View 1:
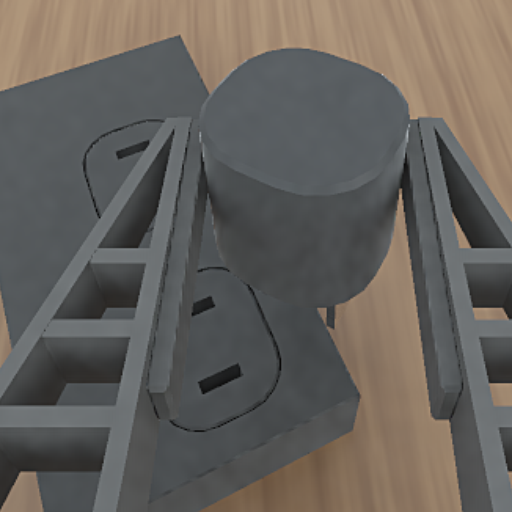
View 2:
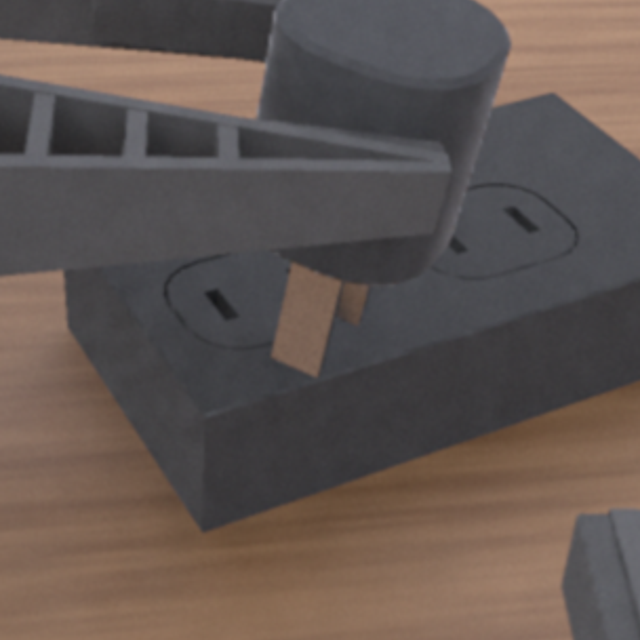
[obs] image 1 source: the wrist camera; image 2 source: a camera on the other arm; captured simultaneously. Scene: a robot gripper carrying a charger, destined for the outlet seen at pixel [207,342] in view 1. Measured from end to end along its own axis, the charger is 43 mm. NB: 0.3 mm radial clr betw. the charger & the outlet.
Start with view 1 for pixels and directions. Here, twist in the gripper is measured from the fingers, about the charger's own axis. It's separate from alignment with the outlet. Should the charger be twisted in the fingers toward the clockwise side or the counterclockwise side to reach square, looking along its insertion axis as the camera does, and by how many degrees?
the counterclockwise side, 29 degrees
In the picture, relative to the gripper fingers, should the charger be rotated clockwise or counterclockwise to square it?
It should be rotated counterclockwise.
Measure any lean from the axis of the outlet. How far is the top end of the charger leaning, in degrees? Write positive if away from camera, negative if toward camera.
+7°
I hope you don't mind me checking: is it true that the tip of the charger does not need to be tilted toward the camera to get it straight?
Yes
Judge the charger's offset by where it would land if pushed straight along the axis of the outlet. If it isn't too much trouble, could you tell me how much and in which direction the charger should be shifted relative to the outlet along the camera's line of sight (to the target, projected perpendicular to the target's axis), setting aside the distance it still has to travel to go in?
3 mm toward the camera
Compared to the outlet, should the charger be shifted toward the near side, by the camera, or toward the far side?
Toward the near side, 3 mm.
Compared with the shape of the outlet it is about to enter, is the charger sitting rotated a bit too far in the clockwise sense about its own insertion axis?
No
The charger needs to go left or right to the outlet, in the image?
Left
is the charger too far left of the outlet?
no
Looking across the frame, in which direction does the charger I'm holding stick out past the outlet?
To the right.
